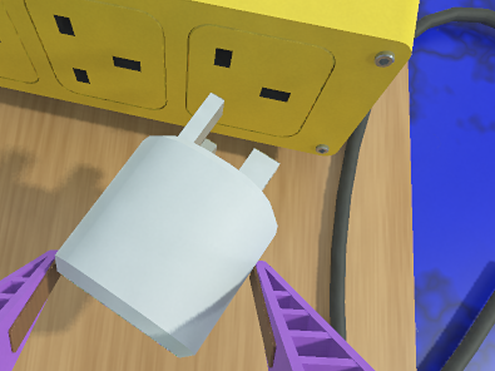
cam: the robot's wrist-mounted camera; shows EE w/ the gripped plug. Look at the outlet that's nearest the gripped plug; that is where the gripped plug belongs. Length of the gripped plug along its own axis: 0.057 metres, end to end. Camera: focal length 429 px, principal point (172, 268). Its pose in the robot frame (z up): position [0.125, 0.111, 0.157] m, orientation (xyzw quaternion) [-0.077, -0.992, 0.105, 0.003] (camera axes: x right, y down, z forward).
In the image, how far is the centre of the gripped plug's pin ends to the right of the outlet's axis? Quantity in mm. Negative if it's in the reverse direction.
1.5

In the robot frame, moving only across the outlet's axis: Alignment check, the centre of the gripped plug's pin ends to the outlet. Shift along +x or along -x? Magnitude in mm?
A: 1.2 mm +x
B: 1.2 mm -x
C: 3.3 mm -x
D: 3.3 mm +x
A

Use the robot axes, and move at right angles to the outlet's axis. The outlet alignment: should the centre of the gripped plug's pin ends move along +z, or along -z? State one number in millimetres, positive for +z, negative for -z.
-7.1

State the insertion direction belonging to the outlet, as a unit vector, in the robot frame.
[-0.38, -0.92, 0.00]

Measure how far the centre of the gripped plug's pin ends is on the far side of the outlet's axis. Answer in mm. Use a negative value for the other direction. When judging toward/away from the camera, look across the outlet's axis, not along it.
-7.1

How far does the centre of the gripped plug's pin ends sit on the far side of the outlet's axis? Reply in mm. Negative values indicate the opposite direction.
-7.1

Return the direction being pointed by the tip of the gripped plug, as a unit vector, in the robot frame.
[-0.69, -0.72, 0.00]

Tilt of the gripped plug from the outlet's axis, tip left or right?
Right
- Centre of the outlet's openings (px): (250, 89)
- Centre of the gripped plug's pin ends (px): (243, 143)
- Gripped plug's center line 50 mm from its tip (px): (136, 292)
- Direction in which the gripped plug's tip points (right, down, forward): [0.57, -0.80, 0.17]
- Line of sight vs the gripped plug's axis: 62 deg
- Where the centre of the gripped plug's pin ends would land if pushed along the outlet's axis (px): (258, 75)
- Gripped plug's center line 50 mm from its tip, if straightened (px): (202, 322)
